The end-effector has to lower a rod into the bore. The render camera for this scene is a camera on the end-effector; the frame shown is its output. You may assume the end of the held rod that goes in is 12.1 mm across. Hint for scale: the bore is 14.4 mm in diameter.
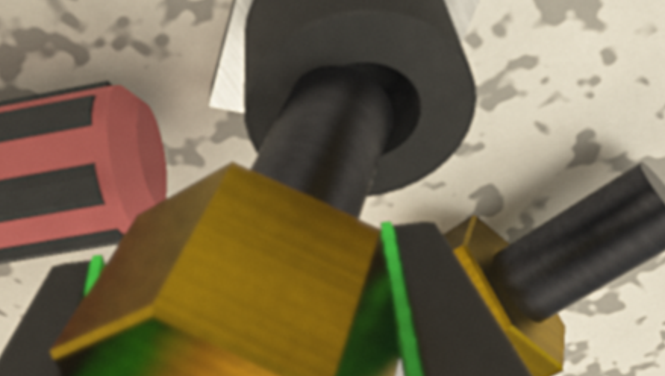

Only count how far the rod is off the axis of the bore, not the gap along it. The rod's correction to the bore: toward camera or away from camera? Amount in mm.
Away from camera, 2.5 mm.
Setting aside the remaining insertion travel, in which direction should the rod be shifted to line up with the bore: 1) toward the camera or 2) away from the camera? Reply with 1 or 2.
2
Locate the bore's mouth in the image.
[359, 113]
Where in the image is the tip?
[340, 109]
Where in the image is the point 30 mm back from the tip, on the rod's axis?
[254, 308]
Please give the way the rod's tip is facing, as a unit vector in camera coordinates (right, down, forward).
[0.33, -0.55, 0.76]
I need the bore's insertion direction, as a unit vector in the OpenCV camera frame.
[0.00, -0.56, 0.83]
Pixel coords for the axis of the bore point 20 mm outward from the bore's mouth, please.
[382, 233]
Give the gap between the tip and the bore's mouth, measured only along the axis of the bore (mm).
2.2 mm
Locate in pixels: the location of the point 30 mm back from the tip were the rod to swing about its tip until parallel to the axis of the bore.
[372, 317]
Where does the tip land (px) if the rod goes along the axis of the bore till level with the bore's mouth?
[338, 98]
